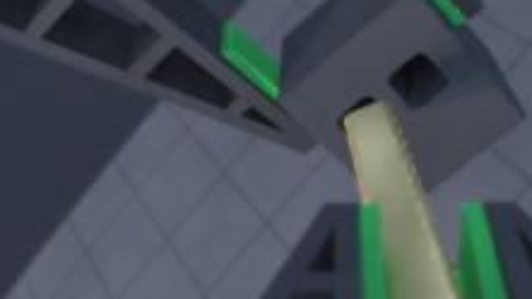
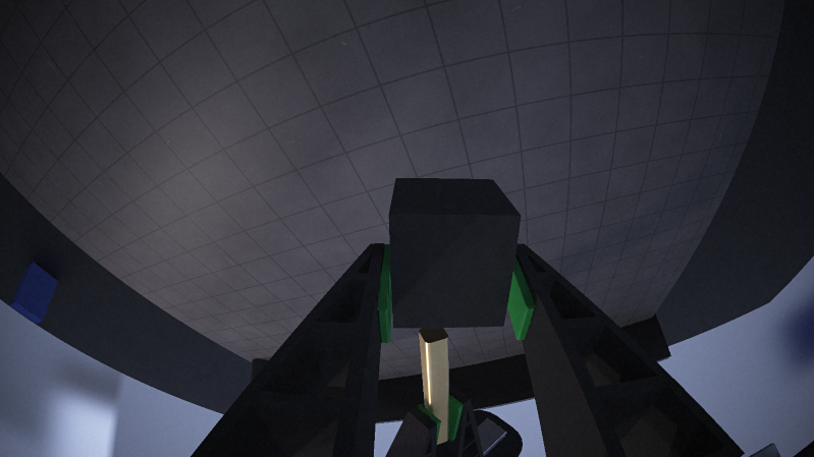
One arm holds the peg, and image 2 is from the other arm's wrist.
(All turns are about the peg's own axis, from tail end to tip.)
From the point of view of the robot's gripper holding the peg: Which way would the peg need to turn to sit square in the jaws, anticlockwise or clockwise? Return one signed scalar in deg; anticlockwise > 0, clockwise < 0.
-22
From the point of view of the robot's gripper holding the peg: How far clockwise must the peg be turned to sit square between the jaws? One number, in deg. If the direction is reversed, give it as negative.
22
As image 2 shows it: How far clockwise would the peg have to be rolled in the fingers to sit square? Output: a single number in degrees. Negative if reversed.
-22
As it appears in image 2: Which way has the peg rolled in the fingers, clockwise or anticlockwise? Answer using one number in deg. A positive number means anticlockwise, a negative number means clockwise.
-22
